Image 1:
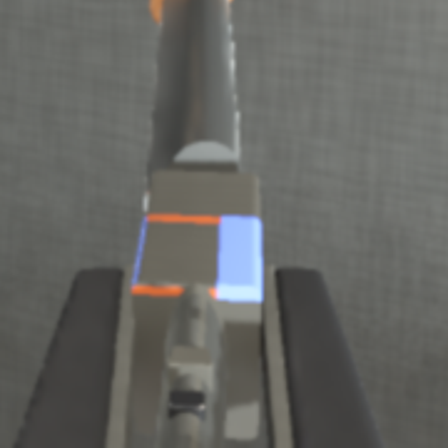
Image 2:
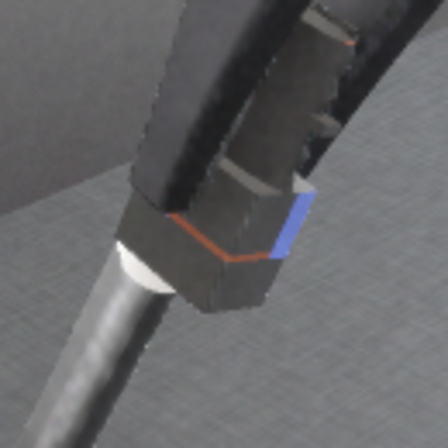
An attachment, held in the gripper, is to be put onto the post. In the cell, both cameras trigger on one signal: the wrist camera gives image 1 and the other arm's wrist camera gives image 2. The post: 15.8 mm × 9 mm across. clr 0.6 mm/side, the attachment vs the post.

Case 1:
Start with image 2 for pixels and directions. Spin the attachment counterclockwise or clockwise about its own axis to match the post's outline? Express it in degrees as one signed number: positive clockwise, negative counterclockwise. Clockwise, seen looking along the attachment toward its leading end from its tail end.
+35

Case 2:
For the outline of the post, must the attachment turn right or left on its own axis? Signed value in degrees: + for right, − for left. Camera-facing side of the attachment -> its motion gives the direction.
-35

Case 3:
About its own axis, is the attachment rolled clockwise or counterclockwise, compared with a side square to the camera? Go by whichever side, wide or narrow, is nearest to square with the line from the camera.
clockwise

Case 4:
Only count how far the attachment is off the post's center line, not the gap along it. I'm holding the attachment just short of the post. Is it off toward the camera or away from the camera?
It's off toward the camera.

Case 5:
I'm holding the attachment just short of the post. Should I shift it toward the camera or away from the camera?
I should shift it away from the camera.

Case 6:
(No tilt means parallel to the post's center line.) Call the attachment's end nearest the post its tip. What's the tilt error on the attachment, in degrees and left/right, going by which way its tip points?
4° right
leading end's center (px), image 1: [205, 238]
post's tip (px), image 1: [192, 188]
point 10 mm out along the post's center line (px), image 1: [191, 244]
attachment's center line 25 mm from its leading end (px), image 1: [193, 408]
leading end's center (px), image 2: [187, 271]
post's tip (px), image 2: [147, 264]
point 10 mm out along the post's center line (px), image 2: [176, 207]
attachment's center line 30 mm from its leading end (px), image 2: [269, 85]
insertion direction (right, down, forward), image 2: [-0.41, 0.76, 0.51]
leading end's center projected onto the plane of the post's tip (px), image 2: [179, 286]
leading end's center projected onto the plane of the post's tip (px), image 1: [204, 223]

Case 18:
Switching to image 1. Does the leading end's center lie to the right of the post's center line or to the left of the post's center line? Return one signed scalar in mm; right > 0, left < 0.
+2

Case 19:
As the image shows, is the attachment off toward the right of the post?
Yes
